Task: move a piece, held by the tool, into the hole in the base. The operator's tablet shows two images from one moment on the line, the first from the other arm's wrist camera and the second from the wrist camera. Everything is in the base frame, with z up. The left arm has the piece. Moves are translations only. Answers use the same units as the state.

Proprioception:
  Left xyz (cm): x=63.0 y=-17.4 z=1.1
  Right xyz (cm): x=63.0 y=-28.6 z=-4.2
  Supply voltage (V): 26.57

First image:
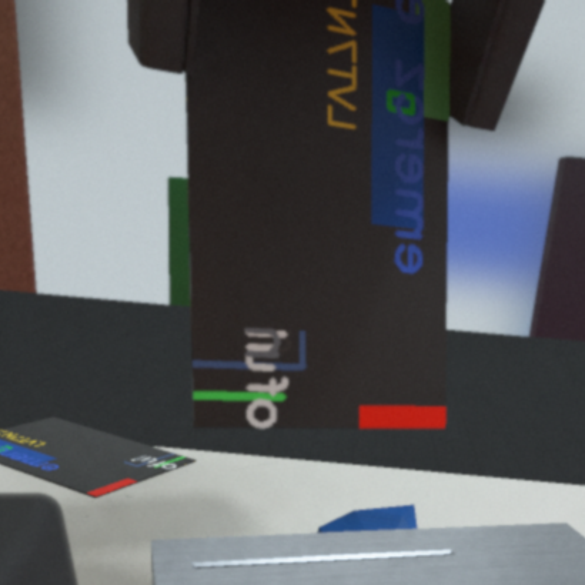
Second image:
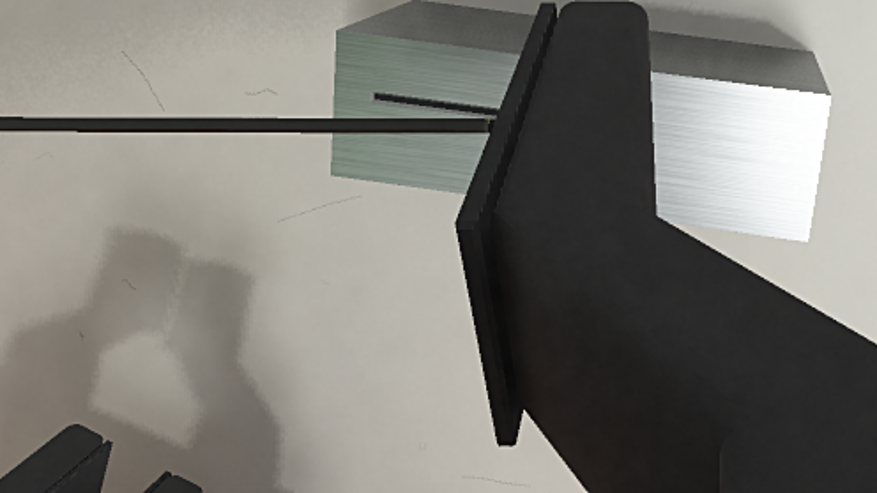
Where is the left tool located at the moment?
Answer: x=63.0 y=-17.4 z=1.1
